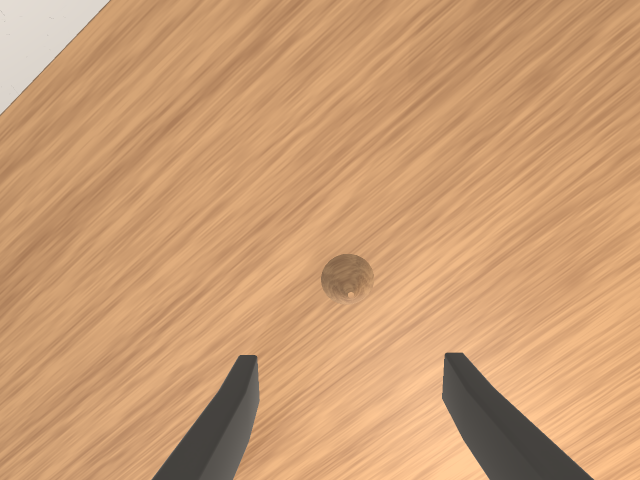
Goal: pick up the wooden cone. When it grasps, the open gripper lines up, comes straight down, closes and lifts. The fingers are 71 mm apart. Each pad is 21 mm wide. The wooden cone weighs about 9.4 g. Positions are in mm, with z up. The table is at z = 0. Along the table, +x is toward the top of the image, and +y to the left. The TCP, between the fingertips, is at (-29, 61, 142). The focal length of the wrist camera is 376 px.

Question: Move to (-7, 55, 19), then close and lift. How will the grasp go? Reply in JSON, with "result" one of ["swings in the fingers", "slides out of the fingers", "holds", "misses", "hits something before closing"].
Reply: {"result": "misses"}
